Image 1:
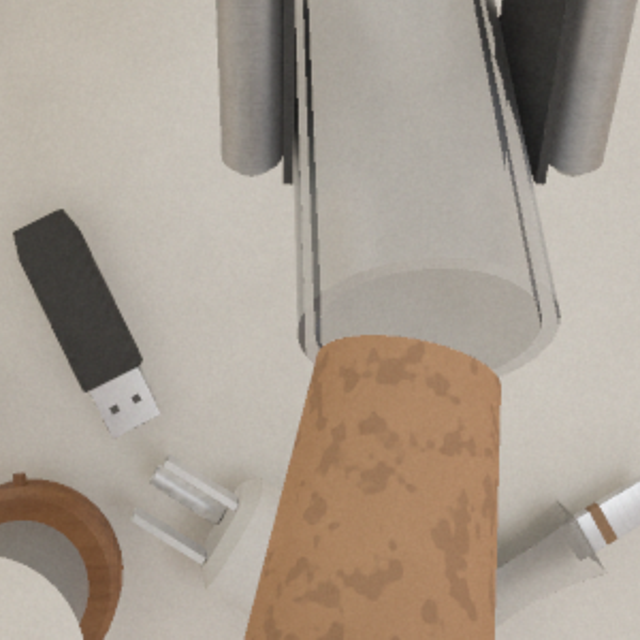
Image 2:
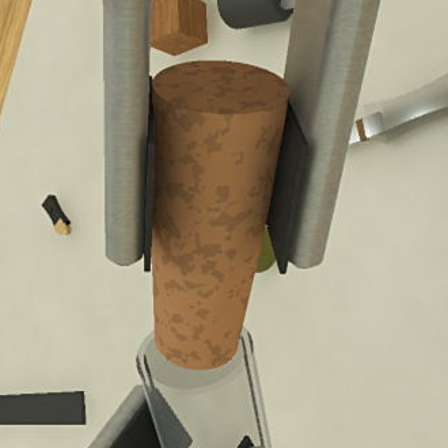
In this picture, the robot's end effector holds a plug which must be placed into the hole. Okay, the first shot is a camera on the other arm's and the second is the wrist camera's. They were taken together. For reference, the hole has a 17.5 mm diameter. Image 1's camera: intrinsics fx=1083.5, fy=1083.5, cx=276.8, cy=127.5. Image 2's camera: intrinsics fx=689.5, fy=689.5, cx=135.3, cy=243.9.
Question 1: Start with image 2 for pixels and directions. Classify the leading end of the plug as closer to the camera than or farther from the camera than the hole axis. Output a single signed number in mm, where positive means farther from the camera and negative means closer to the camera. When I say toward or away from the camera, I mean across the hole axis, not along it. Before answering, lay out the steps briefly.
Image 2: tip at (196, 339), hole at (193, 351)
Image 1: tip at (407, 374), hole at (427, 331)
Let g be the gap along the axis, d the offset away from image 2's camera, and s the offset to the right in image 2
s ≈ 0.9 mm
In image 2 it looks 1.7 mm out along the axis: 0.74 g + 0.67 d = 1.7
In image 1 it looks -1.9 mm across the axis (right is positive): 0.63 d - 0.77 s = -1.9
Solving: g = 4.0 mm, d = -1.9 mm
Answer: -1.9

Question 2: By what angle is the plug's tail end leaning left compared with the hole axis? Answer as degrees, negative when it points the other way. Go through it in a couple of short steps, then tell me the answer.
Tip at (196, 339)
30 mm back along its center line: (211, 182)
If it were straight, that would be at (158, 182)
The difference has a component of 50.9 px right
At about 7.12 px/mm, that's 50.9 / 7.12 = 7.1 mm
Its tail end leans asin(7.1 / 30) = 14° that way, so its tip points left
Answer: -14

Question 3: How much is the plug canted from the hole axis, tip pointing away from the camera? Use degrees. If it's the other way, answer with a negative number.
4

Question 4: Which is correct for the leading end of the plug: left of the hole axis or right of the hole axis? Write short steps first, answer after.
Tip at (196, 339), hole at (193, 351)
Gap along the axis ≈ 4.0 mm
Pushed straight in, it lands at (200, 357)
Its miss has a component of 5.3 px right
Scale that way ≈ 5.91 px/mm
Offset = 5.3 / 5.91 = 0.9 mm
Answer: Right
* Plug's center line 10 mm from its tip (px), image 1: (388, 509)
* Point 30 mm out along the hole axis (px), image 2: (157, 201)
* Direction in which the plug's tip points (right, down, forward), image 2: [-0.02, 0.81, 0.58]
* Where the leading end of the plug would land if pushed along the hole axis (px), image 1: (402, 327)

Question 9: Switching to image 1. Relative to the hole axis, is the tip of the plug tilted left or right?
Right

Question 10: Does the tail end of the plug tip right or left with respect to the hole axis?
Left

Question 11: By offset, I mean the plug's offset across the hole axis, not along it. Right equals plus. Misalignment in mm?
-1.9 mm

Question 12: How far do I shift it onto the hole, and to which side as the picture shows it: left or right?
1.9 mm to the right
